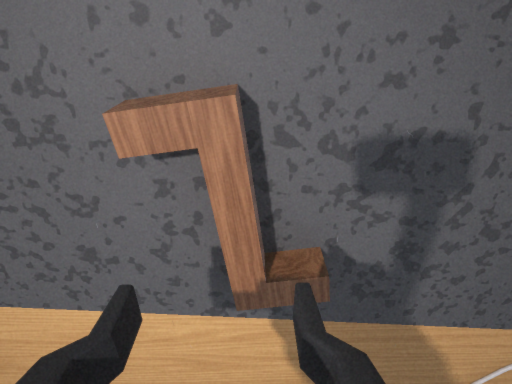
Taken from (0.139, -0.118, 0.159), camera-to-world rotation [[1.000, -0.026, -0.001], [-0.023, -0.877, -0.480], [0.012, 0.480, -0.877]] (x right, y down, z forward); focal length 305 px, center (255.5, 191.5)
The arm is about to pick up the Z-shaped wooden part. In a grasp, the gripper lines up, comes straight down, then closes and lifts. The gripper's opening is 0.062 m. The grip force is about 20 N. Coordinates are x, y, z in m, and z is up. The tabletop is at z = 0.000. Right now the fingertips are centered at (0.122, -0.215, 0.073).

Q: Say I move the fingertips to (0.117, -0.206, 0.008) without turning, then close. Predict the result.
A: It's held firmly, and lifts cleanly.

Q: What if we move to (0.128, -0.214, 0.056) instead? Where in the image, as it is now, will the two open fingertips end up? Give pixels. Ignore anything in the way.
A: (164, 272) and (302, 270)

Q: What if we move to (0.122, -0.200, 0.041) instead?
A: (154, 226) and (286, 225)

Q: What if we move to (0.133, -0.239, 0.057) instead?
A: (182, 311) and (310, 310)

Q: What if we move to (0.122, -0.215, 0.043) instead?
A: (158, 254) and (286, 252)

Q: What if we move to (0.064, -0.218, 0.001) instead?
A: (84, 214) and (185, 213)

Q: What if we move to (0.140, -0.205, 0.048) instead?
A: (193, 243) and (328, 241)

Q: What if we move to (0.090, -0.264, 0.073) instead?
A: (92, 377) and (223, 375)

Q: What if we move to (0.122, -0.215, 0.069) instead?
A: (141, 295) and (292, 293)
